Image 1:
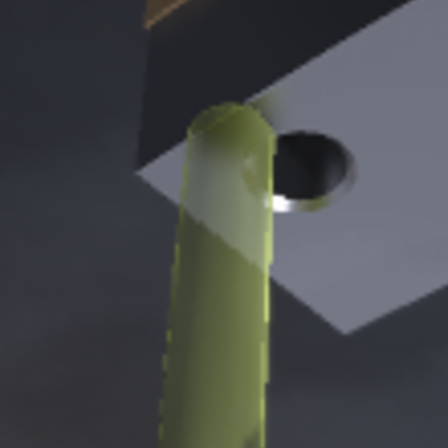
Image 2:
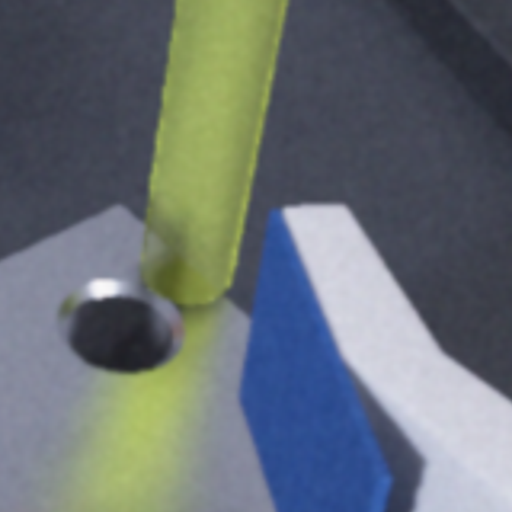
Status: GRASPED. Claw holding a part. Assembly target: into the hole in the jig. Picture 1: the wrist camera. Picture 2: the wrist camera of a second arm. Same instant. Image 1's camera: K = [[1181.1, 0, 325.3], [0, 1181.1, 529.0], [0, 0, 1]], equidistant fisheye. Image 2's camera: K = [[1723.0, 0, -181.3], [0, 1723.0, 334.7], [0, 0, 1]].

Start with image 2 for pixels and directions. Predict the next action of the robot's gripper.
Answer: Tilt the part's back end 2° right, pivoting on its leading end. Shift the part 0.61 cm left and 0.99 cm toward the camera. Then push it straight in.
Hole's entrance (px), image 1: (300, 173)
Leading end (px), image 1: (231, 132)
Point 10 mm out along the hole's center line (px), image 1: (301, 228)
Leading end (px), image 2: (184, 276)
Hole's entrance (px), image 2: (120, 326)
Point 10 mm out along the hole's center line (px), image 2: (132, 265)
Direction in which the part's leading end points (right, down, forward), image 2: [0.03, 0.71, 0.71]
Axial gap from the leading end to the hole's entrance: 0.04 cm
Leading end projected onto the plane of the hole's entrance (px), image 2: (184, 278)
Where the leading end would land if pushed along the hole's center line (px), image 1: (231, 130)
